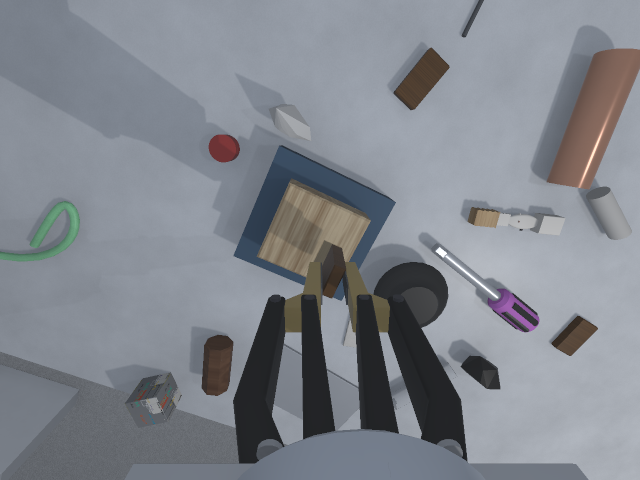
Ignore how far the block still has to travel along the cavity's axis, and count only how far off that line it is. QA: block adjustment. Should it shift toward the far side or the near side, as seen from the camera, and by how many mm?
Far side, 5.9 mm

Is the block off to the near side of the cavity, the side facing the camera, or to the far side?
near

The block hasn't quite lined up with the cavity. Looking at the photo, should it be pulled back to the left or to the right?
It should be pulled back to the left.

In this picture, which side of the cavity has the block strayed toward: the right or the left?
It has strayed toward the right.

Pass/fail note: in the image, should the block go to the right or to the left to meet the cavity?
To the left

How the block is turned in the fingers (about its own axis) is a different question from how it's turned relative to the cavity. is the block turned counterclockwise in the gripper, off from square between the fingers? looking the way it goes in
no
